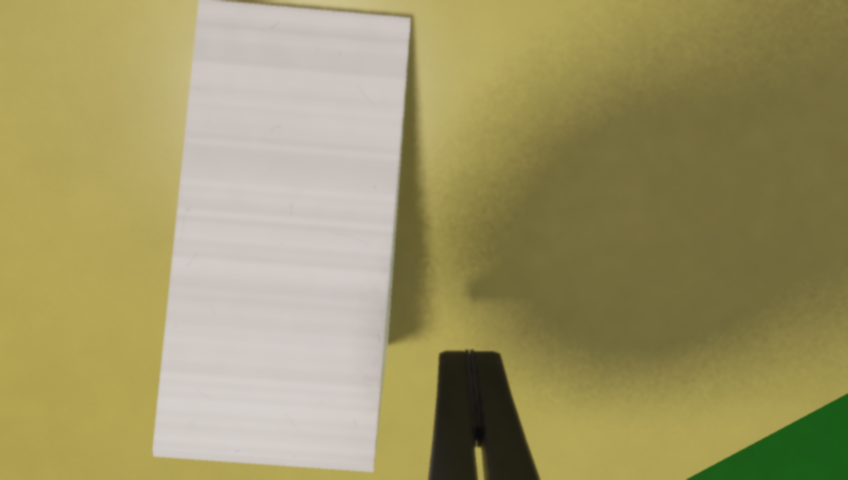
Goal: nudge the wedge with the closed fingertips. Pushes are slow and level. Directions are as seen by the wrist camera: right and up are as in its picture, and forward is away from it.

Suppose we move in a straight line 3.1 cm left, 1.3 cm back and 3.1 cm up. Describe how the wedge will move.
It slides, and turns counterclockwise by about 25° (seen from above).

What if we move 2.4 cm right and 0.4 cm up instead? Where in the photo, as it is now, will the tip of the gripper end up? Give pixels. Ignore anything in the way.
(566, 342)

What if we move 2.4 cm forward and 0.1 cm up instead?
(462, 337)
